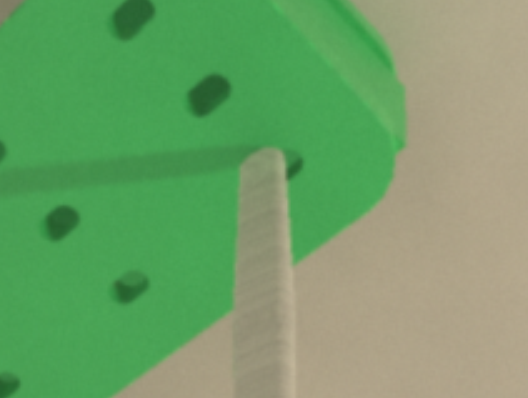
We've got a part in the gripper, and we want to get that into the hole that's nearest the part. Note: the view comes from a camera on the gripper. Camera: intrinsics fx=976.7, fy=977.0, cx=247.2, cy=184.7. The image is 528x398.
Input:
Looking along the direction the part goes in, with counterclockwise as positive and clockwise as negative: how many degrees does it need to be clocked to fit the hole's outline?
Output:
16°
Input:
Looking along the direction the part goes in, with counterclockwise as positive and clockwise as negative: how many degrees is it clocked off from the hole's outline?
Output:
-16°
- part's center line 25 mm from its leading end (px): [262, 213]
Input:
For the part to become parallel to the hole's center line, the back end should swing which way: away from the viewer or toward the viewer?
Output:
away
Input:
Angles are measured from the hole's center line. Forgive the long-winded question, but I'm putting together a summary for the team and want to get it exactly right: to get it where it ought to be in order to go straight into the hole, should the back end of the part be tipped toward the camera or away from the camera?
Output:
Away
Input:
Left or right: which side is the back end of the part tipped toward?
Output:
Right
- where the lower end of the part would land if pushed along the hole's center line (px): [262, 154]
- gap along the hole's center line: 0.5 mm
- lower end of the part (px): [262, 156]
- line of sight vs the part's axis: 21°
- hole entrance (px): [279, 169]
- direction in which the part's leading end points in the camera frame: [0.01, -0.38, 0.93]
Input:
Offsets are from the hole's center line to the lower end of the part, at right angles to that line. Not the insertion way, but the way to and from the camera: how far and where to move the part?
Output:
2.0 mm farther from the camera
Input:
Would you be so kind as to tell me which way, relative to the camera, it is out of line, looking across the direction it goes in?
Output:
Toward the camera
